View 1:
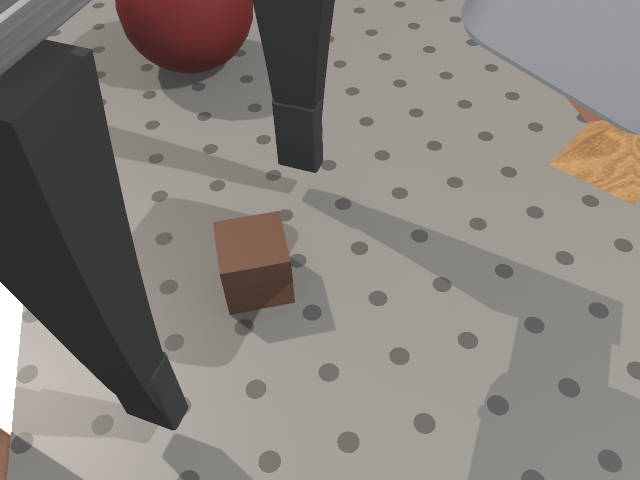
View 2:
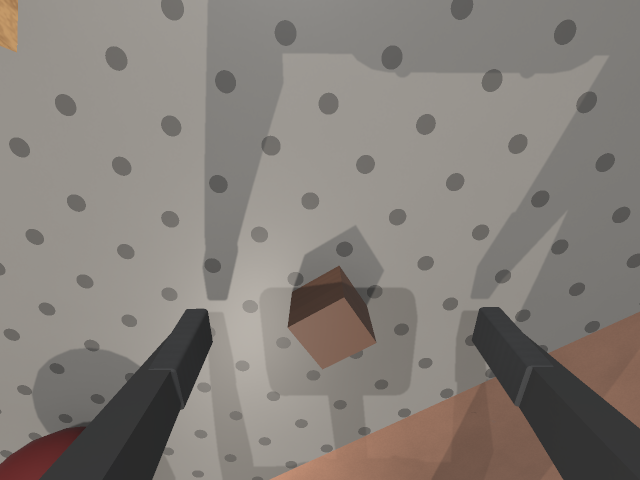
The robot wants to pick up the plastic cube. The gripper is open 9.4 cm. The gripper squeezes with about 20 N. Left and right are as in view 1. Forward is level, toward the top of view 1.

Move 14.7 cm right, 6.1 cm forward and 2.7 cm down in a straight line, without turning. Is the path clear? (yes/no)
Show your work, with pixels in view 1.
Path of the gripper's tip: (240, 266) to (622, 183)
Height above the table: 1.3 cm to -1.4 cm
After 7.8 cm, a finger hits the table at (495, 133).
Answer: no
